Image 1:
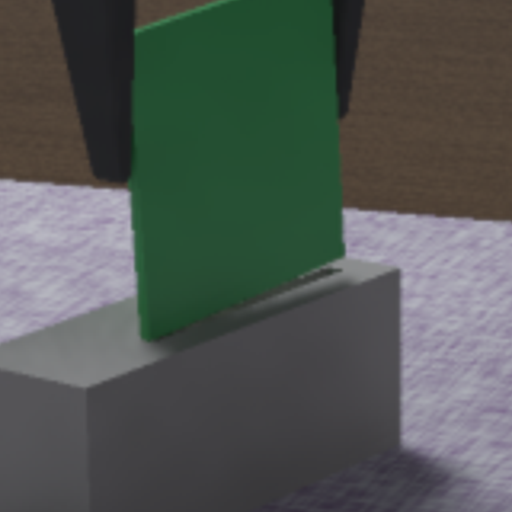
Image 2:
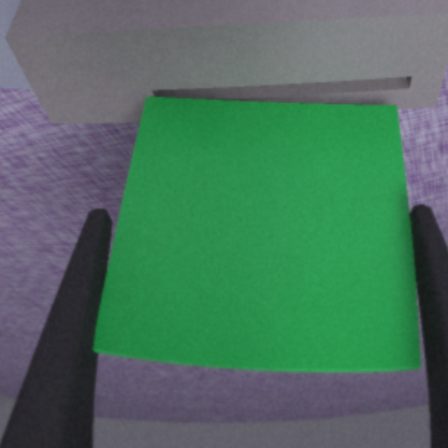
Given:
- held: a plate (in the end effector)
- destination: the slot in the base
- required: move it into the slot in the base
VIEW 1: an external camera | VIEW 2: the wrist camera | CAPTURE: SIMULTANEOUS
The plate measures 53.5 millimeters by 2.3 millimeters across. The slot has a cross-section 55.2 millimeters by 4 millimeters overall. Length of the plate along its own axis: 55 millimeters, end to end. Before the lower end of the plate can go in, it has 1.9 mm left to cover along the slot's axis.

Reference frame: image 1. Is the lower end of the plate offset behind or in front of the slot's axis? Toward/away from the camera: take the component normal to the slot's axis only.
in front
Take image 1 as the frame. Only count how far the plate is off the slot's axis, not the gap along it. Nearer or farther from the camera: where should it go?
farther
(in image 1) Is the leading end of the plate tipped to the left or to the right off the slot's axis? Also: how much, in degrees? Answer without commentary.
right, 2°
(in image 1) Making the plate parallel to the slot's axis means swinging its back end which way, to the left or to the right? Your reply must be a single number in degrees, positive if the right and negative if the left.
+2
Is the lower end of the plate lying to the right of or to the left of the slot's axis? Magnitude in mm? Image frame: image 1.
right, 0.2 mm
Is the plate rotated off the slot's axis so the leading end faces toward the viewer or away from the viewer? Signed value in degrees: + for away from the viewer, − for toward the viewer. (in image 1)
+3
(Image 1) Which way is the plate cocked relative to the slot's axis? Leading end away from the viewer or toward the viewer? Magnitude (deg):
away, 3°
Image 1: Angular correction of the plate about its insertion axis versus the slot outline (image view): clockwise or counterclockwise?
counterclockwise
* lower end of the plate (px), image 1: x=245, y=297
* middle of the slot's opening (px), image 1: x=244, y=302
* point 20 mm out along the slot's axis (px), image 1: x=242, y=195
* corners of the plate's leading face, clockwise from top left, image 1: x=140, y=340, x=335, y=255, x=345, y=257, x=150, y=342
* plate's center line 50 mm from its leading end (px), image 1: x=228, y=27
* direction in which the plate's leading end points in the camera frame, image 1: [0.08, 0.94, 0.34]
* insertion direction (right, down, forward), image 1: [0.04, 0.96, 0.29]
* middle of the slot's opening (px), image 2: x=282, y=90
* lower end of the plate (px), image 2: x=271, y=104
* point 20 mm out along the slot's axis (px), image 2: x=286, y=172
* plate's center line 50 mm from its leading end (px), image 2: x=256, y=341
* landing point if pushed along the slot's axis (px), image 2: x=270, y=97
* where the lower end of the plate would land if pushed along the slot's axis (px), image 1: x=245, y=308
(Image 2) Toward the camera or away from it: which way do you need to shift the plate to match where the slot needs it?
Toward
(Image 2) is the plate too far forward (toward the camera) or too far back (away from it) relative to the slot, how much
too far back, 2.2 mm
